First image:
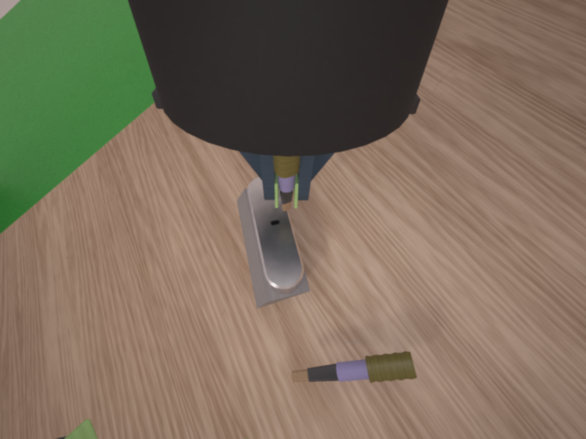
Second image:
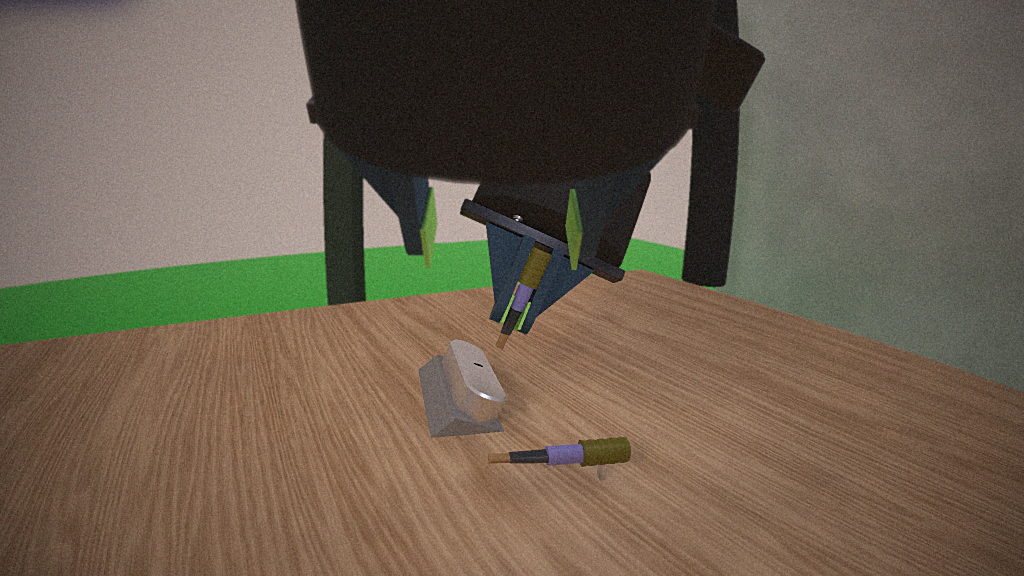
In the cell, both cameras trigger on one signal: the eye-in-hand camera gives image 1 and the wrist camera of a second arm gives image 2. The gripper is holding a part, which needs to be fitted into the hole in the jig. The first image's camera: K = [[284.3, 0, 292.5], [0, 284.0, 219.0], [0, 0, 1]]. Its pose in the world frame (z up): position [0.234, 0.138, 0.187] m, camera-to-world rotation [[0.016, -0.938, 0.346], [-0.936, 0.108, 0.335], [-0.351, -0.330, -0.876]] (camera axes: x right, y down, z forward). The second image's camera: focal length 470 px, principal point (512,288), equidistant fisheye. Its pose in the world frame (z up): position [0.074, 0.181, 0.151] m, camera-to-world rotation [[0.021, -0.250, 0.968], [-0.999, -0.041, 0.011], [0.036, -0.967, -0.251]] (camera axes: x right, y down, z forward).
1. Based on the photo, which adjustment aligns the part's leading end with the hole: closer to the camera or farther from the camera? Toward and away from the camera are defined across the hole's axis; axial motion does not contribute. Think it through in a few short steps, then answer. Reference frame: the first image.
The first image: tip at (286,208), hole at (275,222)
The second image: tip at (499,347), hole at (478,364)
Let g be the gap along the axis, d the offset away from the first image's camera, and s the offset to the right in the first image
s ≈ 6.2 mm
In the first image it looks 6.5 mm out along the axis: 0.43 g + 0.9 d - 0.04 s = 6.5
In the second image it looks 12.0 mm out along the axis: 0.95 g + 0.31 d + 0.05 s = 12.0
Solving: g = 11.7 mm, d = 1.9 mm
So: Closer
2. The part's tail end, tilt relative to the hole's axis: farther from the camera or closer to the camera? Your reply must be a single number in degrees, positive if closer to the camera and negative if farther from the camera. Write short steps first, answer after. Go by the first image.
If it were straight, the part would be seen about 28° from end-on
It's seen about 28° from end-on
Its tail end leans 28 - 28 = 0°
So: 0
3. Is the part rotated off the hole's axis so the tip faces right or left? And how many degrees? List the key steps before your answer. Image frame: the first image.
Tip at (286,208)
30 mm back along its center line: (286,173)
If it were straight, that would be at (286,173)
The difference has a component of 0.1 px right
At about 2.45 px/mm, that's 0.1 / 2.45 = 0.0 mm
Its tail end leans asin(0.0 / 30) = 0° that way
So: 0°
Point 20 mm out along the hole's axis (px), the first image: (273,204)
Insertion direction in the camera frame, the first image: [-0.02, 0.44, 0.90]
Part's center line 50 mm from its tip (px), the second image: (540,254)
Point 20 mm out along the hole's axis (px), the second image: (494,328)
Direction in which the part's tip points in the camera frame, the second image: [-0.40, 0.91, 0.14]
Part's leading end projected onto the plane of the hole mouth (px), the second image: (489,368)
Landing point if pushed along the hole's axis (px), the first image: (286,218)
